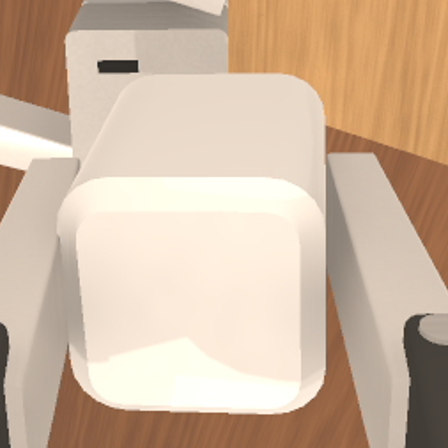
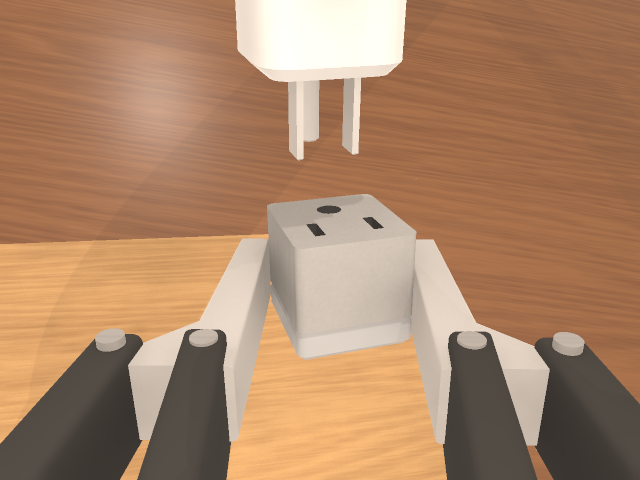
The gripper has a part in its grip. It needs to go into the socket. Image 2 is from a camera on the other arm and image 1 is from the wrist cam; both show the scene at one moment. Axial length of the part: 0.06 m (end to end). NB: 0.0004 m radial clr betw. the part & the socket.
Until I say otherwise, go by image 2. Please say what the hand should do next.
Swing the part's back end 4° farther from the camera, pivoting on its tip. Shift the part 4.5 mm right and 13.8 mm closer to the camera. Then push it straight in.
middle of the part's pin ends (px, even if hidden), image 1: (231, 124)
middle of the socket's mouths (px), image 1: (148, 101)
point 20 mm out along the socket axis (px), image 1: (139, 143)
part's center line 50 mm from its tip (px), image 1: (199, 270)
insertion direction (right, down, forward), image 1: [0.03, -0.39, 0.92]
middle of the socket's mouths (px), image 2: (337, 218)
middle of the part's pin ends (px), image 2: (316, 146)
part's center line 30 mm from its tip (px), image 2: (317, 8)
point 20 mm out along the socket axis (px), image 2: (337, 126)
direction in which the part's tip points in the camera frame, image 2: [-0.01, 0.89, 0.45]
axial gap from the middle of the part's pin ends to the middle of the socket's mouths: 12.5 mm
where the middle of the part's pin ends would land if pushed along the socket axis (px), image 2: (317, 198)
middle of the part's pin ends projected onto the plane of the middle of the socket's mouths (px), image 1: (231, 99)
